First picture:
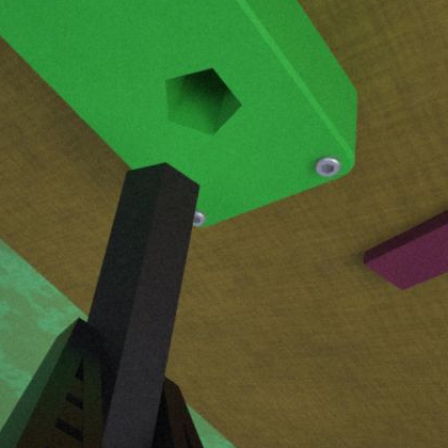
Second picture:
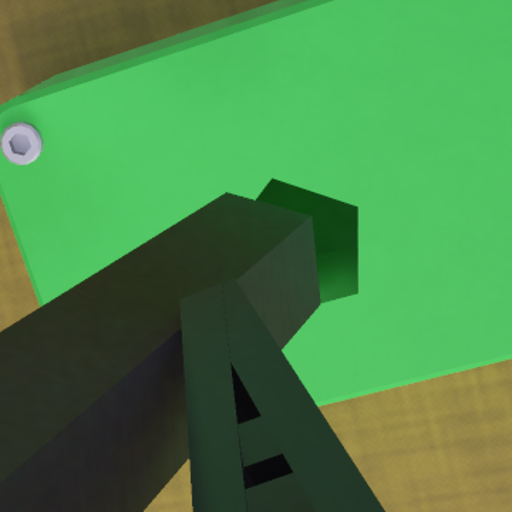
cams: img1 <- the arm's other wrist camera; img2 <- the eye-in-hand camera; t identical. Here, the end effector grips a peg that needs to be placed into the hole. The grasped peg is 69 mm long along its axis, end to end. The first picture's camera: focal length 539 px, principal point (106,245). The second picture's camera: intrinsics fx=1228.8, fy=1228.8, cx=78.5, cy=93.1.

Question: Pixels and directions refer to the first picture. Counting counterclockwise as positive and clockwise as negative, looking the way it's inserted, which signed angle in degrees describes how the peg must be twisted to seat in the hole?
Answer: -6°
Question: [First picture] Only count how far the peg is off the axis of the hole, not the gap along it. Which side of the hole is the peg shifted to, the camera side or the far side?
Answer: The far side, 5 mm.
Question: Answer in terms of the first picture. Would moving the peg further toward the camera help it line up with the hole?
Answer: Yes
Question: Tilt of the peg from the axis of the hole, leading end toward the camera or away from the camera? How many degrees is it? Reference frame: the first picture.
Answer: toward, 10°
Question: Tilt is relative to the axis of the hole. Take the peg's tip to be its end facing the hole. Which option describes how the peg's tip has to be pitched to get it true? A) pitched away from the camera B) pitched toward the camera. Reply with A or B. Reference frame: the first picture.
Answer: A
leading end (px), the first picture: (162,184)
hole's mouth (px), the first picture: (199,102)
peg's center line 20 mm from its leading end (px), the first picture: (142,273)
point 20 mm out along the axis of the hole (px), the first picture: (179,163)
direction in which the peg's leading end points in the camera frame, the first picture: [0.23, -0.87, 0.44]
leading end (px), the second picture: (256,261)
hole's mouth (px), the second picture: (295,248)
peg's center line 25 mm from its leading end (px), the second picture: (174,331)
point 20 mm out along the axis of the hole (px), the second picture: (287,299)
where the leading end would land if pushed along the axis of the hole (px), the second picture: (270,211)
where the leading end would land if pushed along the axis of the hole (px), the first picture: (185,118)
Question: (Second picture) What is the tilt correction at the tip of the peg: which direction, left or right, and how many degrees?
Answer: Left, 12°
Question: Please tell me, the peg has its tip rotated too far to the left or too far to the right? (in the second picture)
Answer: Too far to the right.
